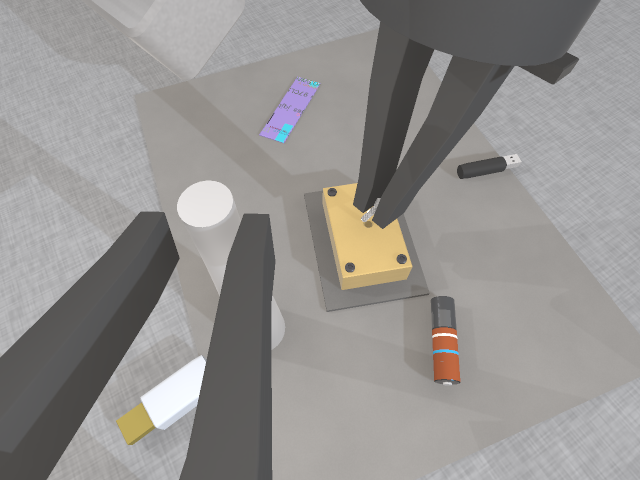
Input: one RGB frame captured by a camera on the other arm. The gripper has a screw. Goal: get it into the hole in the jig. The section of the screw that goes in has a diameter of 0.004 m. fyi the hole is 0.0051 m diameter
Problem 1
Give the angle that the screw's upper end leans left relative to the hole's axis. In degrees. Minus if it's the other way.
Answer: -19.0
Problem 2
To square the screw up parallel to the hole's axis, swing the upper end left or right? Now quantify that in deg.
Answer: left, 19.0°
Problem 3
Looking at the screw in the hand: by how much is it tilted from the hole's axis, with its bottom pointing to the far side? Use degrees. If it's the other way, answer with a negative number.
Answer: 5.2
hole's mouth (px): [368, 223]
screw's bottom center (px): [363, 219]
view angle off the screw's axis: 32.2°
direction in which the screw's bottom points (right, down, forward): [-0.27, 0.32, 0.91]
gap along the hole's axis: 2.5 mm
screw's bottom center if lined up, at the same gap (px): [368, 221]
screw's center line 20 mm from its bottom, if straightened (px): [366, 202]
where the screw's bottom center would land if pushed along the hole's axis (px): [363, 221]
